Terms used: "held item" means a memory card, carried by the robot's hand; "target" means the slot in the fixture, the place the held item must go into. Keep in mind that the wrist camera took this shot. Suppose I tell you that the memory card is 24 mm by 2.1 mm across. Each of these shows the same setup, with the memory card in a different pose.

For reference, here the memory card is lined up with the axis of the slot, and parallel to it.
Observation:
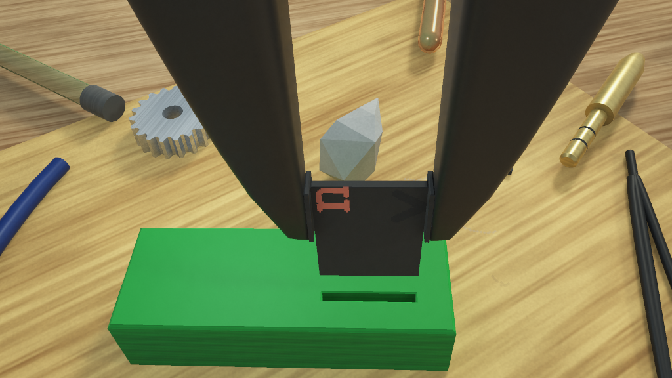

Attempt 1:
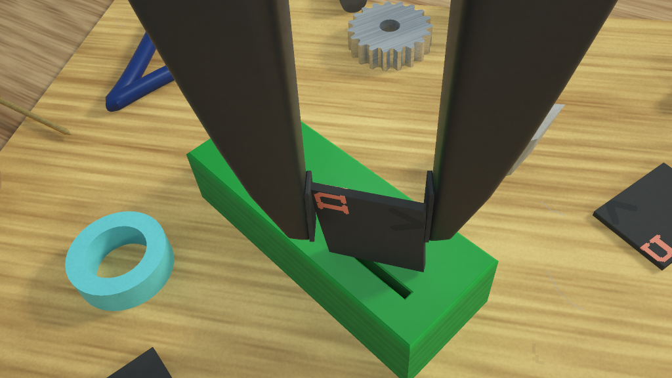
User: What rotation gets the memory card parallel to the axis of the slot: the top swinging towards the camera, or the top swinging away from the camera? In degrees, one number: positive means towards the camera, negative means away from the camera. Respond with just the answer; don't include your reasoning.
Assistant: -10

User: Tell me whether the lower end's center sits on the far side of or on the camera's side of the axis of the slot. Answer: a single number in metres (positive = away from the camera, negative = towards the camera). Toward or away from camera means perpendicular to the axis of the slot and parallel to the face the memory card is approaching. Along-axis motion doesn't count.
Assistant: +0.0014

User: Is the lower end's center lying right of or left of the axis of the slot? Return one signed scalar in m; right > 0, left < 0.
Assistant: +0.0014

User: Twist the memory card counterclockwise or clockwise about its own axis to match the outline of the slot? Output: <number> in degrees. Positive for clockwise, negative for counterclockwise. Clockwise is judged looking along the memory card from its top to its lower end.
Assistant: +29

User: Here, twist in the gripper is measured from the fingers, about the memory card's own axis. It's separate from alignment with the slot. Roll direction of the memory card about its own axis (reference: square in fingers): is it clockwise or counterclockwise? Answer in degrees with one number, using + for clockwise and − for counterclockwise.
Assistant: +14
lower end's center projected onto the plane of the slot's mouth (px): [376, 260]
